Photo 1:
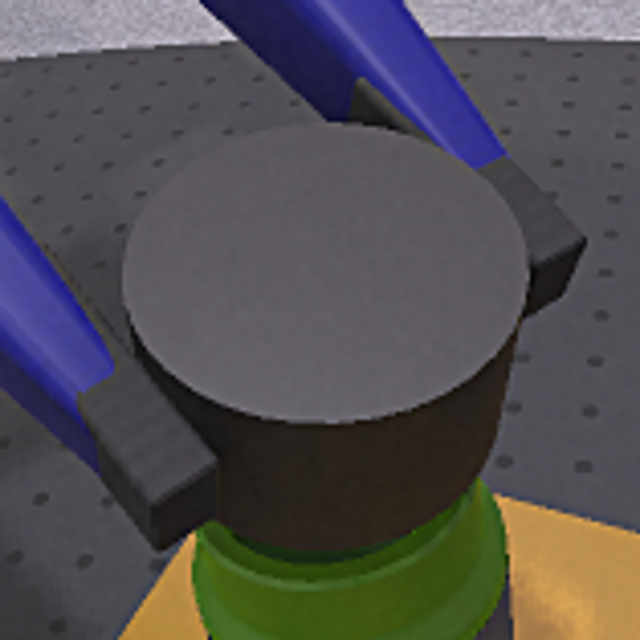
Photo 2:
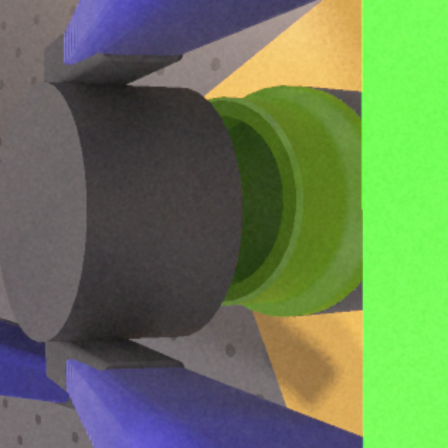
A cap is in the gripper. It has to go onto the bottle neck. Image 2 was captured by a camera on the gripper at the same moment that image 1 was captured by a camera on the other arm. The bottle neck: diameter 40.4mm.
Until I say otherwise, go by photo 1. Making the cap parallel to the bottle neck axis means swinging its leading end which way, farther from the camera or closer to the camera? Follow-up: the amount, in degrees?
closer, 13 degrees
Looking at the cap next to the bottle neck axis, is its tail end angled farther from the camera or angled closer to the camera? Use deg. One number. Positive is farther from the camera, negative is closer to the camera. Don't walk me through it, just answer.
-13
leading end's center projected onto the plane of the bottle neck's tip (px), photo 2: (218, 211)
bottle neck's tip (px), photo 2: (214, 201)
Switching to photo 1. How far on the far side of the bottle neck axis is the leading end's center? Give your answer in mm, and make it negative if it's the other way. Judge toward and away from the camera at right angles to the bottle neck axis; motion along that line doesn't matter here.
2.0
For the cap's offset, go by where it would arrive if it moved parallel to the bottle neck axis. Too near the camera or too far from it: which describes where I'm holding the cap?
Too far from it.
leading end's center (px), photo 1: (324, 397)
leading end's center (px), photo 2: (173, 212)
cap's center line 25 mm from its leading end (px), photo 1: (325, 269)
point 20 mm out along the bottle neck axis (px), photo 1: (307, 360)
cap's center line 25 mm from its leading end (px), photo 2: (47, 212)
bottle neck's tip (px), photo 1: (330, 470)
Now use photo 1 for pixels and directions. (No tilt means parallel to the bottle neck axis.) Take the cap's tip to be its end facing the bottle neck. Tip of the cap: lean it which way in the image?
Right
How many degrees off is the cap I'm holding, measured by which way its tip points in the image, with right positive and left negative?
-7°
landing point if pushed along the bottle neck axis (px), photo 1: (337, 458)
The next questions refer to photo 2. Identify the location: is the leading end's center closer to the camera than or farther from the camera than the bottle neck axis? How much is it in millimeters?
closer, 1.1 mm
